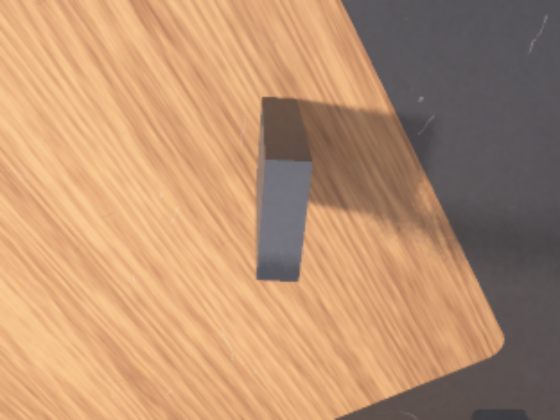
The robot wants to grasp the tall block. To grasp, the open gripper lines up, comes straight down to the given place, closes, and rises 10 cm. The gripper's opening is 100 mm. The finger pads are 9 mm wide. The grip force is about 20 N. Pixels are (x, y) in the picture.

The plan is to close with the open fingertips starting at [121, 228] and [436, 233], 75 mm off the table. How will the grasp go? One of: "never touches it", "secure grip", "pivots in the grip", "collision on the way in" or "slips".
never touches it
